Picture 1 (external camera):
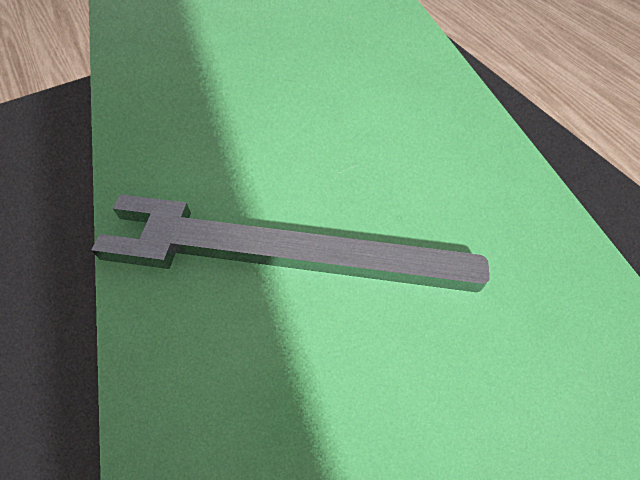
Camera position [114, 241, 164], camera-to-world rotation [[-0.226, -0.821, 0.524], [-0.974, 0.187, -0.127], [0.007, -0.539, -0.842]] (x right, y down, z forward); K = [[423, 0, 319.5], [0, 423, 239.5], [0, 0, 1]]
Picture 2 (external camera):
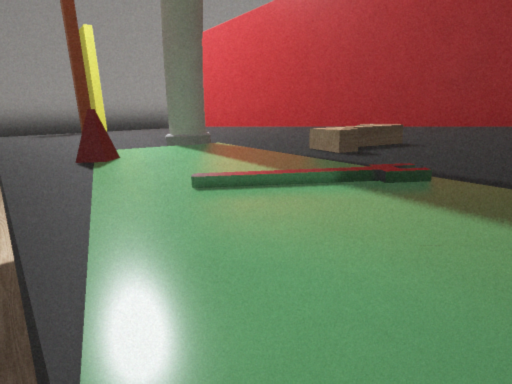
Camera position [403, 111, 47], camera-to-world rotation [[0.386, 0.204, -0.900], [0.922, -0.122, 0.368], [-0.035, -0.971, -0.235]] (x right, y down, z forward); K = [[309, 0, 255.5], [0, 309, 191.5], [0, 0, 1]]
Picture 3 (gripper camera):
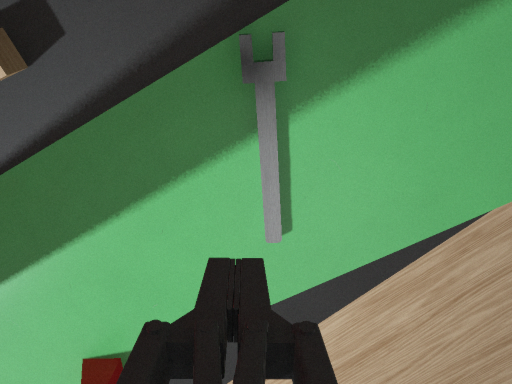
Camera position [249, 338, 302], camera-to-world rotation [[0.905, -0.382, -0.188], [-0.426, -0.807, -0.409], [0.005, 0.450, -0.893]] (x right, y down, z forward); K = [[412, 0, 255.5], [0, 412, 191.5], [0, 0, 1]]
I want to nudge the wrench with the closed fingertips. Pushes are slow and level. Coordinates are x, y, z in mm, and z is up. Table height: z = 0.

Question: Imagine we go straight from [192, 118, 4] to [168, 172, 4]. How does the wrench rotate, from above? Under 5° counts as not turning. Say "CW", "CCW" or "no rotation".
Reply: CW
